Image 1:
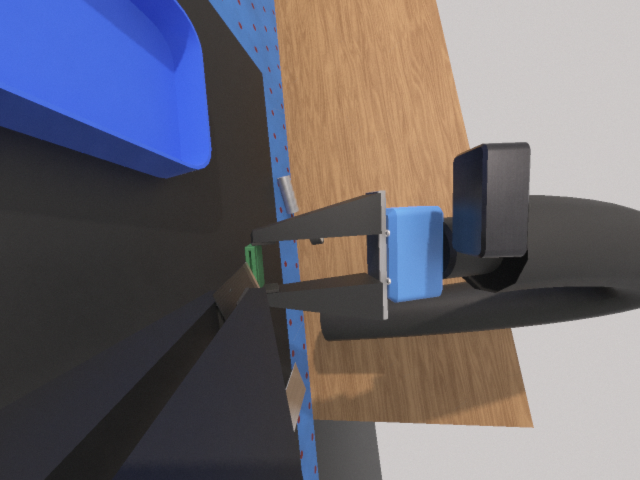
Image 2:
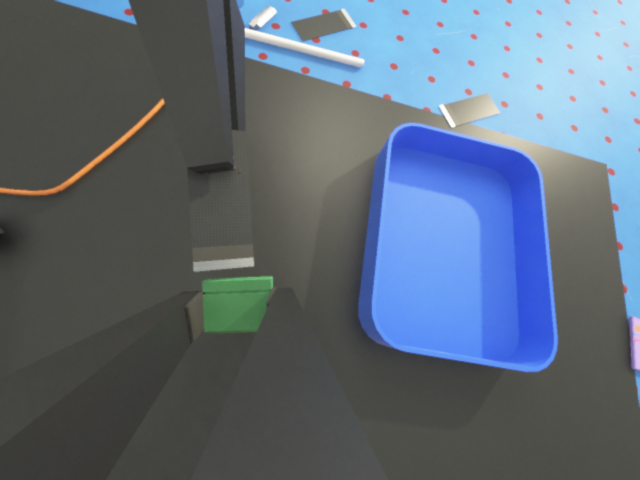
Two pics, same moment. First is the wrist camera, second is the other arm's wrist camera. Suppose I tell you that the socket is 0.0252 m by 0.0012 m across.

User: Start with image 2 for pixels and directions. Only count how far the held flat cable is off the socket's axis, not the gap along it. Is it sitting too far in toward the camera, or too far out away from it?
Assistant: Too far in toward the camera
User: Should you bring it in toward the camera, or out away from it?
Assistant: Out away from it
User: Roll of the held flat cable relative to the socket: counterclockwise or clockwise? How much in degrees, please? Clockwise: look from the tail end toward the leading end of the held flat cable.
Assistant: Counterclockwise, 22 degrees
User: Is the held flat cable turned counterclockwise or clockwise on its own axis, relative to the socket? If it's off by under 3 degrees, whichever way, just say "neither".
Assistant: Counterclockwise
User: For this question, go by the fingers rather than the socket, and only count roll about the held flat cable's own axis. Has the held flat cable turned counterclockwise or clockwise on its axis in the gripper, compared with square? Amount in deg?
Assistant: Counterclockwise, 22 degrees
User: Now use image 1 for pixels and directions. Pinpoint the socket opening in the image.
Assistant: [251, 271]
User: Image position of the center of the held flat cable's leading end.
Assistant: [255, 280]
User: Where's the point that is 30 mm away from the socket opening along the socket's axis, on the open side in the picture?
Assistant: [237, 285]
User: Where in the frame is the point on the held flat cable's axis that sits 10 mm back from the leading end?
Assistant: [252, 284]
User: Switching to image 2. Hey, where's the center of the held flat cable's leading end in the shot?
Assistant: [225, 268]
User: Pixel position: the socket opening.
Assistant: [238, 278]
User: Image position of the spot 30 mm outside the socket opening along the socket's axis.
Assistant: [235, 211]
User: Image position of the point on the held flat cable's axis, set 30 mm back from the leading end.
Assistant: [221, 199]
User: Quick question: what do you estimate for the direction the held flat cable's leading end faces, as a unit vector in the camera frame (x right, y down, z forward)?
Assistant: [0.04, 1.00, 0.06]
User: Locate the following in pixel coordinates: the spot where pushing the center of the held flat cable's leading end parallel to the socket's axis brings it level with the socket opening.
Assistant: [225, 280]
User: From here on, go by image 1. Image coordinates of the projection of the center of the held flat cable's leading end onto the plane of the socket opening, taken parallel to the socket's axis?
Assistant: [257, 277]
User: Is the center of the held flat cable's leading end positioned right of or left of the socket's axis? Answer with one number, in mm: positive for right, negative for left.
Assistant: 4
